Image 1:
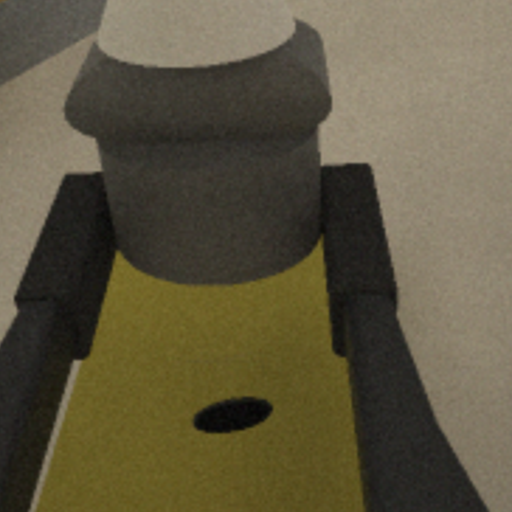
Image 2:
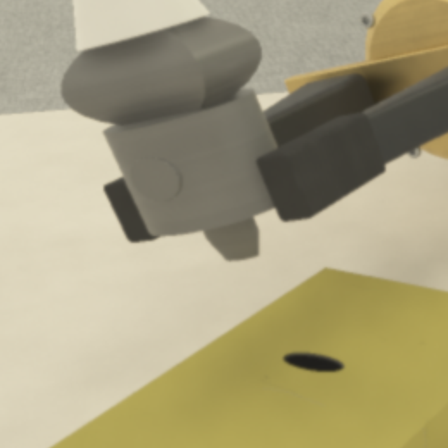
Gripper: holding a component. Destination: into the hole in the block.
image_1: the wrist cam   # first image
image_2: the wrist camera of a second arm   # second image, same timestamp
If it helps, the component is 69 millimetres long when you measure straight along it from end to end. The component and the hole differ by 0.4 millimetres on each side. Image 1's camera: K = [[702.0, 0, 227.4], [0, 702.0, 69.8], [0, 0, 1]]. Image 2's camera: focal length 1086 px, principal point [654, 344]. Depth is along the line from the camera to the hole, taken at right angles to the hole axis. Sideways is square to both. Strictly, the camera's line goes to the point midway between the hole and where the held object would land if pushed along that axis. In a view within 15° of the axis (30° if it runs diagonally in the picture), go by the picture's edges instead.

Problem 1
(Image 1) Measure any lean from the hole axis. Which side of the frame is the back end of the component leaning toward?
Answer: Right
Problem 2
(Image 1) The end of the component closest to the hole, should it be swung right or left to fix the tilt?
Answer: It should be swung right.
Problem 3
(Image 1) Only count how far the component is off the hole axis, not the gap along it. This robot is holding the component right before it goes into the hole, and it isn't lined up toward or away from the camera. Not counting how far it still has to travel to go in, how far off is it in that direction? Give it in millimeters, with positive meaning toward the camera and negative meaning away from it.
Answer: -3.0 mm
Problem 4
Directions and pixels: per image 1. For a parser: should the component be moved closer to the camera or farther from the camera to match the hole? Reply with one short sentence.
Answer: It should be moved closer to the camera.
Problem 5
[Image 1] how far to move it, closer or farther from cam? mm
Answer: closer, 3.0 mm
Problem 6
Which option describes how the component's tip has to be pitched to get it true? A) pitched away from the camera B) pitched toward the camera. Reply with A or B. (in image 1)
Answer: B
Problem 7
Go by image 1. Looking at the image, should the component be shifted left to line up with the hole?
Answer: Yes
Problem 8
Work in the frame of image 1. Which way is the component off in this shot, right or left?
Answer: It's off to the right.
